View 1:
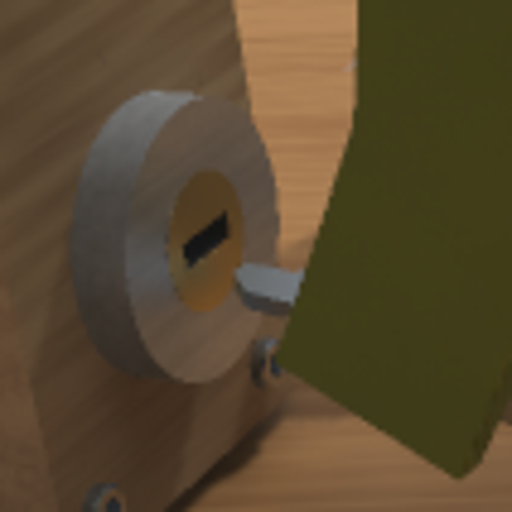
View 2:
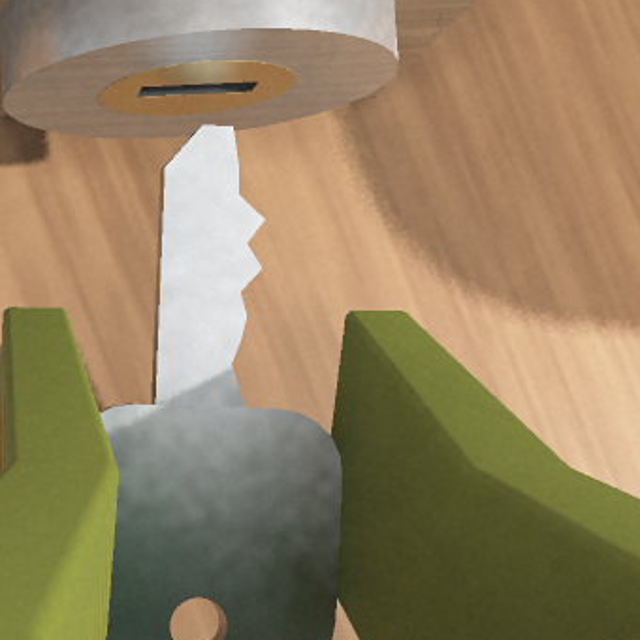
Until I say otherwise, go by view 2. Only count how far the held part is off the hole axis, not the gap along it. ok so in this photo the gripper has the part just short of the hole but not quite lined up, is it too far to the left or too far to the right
too far to the right

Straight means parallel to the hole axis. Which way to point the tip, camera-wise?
Away from the camera.

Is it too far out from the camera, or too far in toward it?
Too far out from the camera, 4.7 mm.

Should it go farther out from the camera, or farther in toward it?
Farther in toward the camera, 4.7 mm.

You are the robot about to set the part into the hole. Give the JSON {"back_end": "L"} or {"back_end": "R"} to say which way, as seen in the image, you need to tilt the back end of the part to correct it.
{"back_end": "R"}

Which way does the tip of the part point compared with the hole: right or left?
Right
